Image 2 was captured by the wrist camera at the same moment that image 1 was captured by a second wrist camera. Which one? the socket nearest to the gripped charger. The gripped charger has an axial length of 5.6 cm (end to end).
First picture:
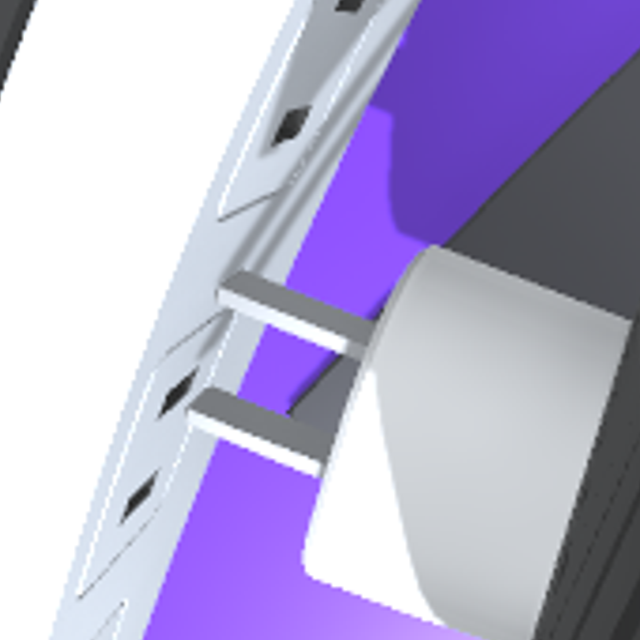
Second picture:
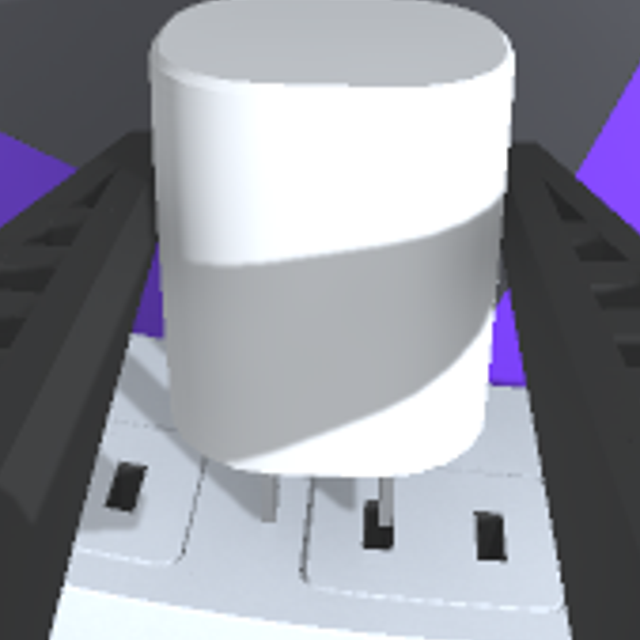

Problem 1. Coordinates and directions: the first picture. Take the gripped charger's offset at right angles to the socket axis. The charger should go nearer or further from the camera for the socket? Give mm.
Further, 5.0 mm.
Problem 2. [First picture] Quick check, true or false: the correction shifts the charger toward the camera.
False
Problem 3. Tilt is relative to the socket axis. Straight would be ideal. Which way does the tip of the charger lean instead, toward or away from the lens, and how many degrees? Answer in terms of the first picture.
Away from the lens, 3°
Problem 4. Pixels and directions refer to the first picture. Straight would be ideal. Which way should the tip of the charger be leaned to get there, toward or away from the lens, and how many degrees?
Toward the lens, 3°
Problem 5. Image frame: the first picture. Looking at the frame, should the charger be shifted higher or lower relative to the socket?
Lower
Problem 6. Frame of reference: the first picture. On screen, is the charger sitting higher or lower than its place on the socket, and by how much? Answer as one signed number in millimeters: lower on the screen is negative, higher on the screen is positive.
+11.1 mm
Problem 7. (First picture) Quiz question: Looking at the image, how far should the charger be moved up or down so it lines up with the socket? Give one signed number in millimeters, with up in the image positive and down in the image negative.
-11.1 mm
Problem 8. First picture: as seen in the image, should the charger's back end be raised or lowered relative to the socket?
it should be lowered.
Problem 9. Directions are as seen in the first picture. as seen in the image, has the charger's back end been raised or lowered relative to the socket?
it's been raised.
